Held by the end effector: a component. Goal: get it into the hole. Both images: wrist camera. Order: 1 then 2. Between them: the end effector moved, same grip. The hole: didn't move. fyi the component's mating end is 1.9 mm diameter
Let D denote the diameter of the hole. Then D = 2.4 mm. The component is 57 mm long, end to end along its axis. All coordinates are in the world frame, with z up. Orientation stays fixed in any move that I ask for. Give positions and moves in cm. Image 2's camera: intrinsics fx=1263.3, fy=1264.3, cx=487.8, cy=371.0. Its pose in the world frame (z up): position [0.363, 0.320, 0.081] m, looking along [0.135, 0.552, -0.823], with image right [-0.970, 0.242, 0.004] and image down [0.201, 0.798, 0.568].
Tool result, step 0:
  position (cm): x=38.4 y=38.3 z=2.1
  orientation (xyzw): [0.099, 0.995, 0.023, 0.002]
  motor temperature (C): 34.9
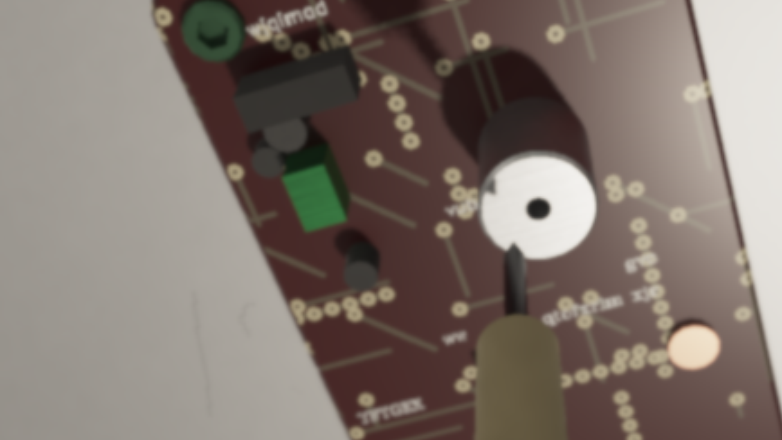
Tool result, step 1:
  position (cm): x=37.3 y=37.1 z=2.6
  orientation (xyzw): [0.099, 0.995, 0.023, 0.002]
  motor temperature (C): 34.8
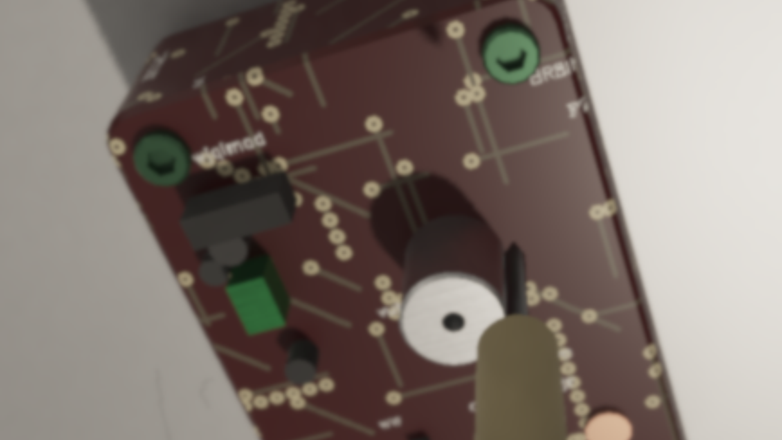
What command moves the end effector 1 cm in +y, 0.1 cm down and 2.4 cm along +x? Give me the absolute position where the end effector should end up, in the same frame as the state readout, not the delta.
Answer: x=39.7 y=38.1 z=2.5
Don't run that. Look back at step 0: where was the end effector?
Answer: x=38.4 y=38.3 z=2.1
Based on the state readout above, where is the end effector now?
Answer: x=37.3 y=37.1 z=2.6
